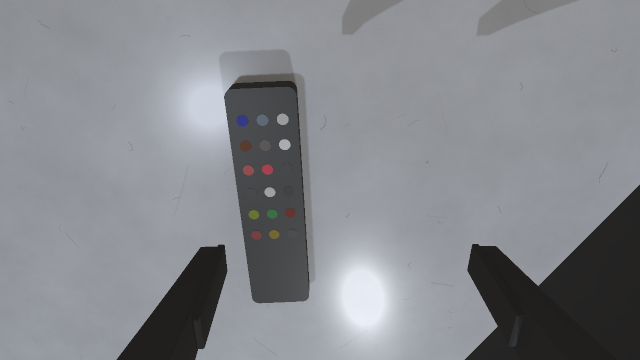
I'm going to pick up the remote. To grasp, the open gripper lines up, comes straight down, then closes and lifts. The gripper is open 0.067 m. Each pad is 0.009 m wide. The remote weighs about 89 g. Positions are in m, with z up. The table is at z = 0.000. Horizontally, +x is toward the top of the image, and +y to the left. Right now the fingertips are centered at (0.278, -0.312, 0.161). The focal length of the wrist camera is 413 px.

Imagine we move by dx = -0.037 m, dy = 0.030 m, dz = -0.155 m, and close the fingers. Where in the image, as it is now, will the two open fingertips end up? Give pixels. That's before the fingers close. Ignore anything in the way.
(230, 164) and (333, 164)

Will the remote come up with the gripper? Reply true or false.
true
